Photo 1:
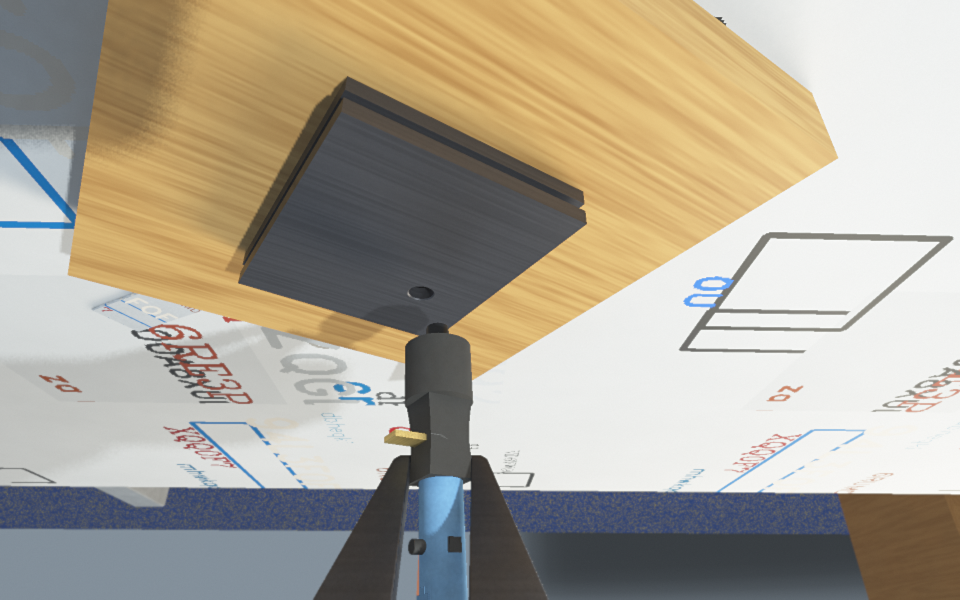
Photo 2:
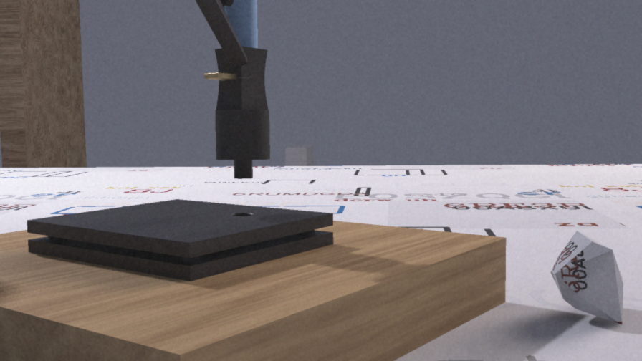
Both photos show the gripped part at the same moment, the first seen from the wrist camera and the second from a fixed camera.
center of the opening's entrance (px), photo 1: (420, 293)
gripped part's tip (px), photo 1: (437, 327)
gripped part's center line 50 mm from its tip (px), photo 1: (442, 555)
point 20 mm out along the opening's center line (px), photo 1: (416, 368)
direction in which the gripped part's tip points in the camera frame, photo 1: [-0.06, -0.86, 0.51]
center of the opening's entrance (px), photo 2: (242, 214)
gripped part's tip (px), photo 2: (243, 178)
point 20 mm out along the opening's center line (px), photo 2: (240, 142)
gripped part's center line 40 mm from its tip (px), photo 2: (241, 34)
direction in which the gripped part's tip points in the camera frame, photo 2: [0.01, 1.00, 0.04]
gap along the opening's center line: 9.6 mm
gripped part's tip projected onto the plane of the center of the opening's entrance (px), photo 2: (244, 212)
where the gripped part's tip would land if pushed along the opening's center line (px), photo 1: (438, 293)
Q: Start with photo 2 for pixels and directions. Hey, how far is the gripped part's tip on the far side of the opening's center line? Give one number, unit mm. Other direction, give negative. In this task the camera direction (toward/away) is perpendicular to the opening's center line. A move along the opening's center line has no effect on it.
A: 4.3
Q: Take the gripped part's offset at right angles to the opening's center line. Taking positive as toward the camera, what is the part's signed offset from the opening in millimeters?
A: -4.3 mm
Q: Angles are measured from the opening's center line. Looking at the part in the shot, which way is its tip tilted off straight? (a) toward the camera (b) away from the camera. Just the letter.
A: a
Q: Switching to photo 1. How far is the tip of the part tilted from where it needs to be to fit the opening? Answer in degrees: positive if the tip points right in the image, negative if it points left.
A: -3°
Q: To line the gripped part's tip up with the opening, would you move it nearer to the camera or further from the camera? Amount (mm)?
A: further, 0.6 mm
